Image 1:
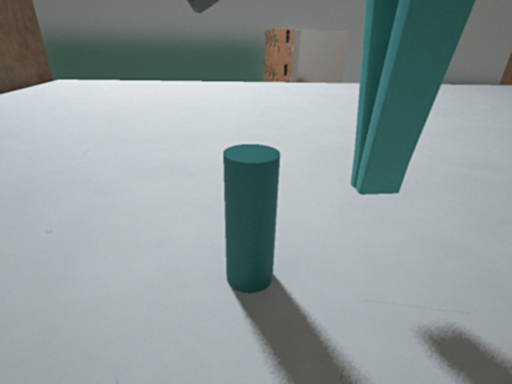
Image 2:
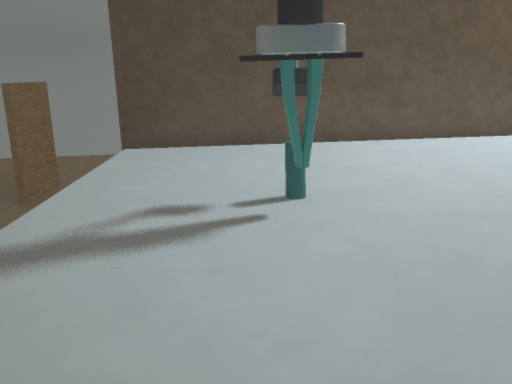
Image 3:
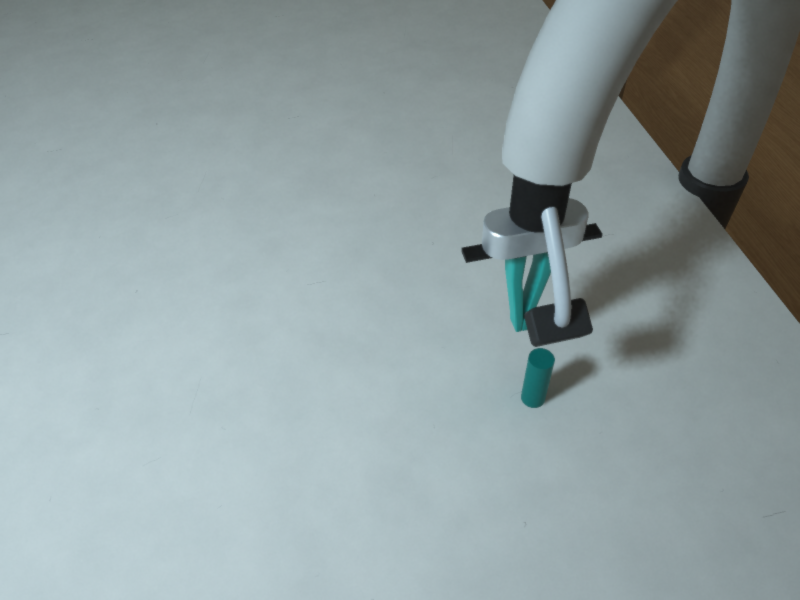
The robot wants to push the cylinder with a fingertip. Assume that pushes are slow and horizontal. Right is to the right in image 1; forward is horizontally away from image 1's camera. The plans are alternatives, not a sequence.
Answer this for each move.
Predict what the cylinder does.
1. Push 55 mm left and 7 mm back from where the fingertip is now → It starts to tip over.
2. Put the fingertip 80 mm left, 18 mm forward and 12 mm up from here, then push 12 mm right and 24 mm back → It starts to tip over.
